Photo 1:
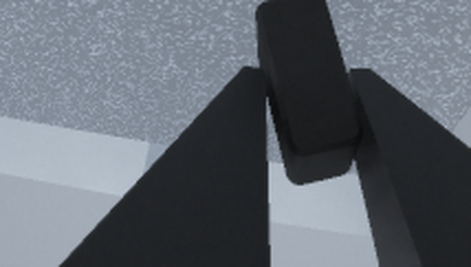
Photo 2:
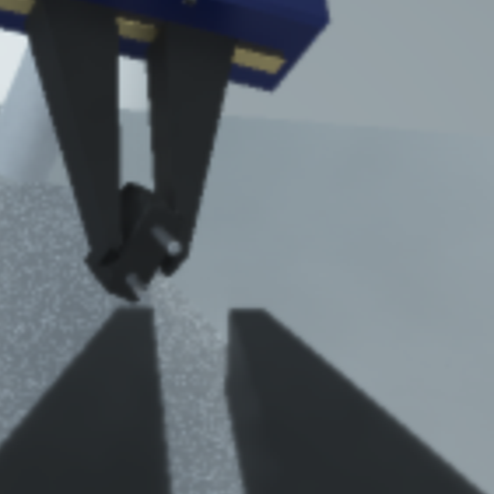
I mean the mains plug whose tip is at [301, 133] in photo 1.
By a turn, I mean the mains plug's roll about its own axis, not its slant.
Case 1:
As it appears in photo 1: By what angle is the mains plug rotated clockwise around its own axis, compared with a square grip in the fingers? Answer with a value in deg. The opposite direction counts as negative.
-13.6
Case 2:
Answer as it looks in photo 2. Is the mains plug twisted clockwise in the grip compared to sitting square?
yes
